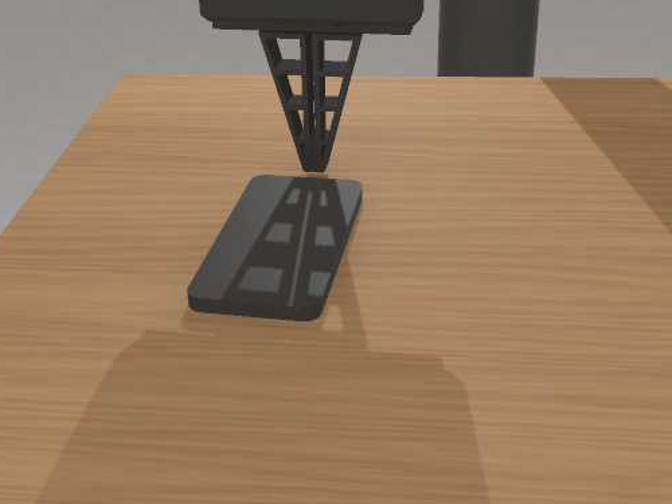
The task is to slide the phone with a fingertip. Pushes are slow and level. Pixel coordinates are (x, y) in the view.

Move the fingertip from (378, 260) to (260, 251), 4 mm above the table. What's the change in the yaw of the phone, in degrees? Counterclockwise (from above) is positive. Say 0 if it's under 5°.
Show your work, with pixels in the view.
In the view, it goes mostly left.
The center of mass is at (282, 240).
The push's line passes below the center of mass.
Pushing left, below the center of mass, turns it clockwise.
Answer: -20
